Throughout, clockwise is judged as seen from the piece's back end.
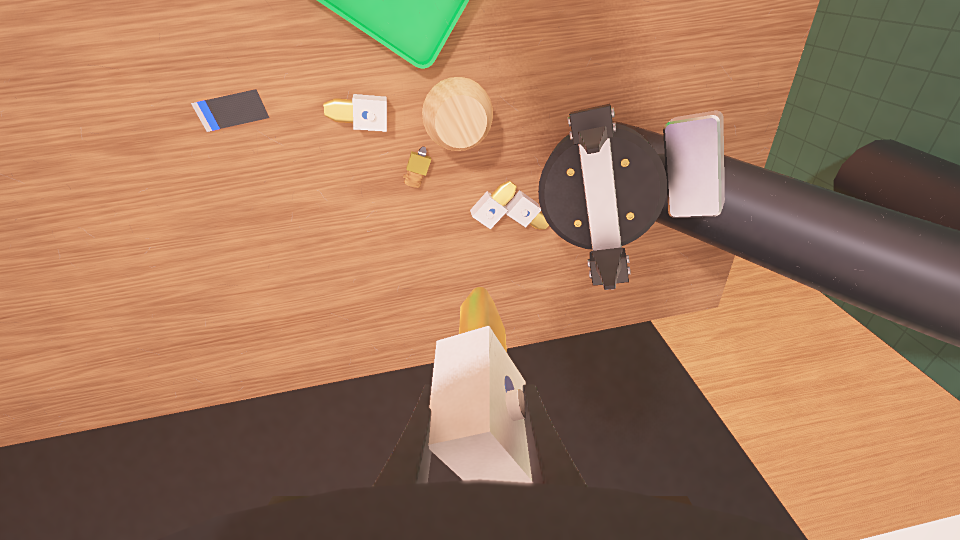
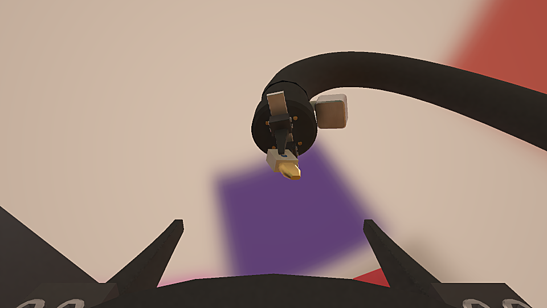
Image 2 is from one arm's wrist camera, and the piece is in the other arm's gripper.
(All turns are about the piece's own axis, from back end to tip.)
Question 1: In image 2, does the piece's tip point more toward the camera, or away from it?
toward

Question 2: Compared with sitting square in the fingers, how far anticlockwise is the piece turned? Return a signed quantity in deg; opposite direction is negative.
24

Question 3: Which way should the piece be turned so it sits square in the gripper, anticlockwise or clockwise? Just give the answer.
clockwise
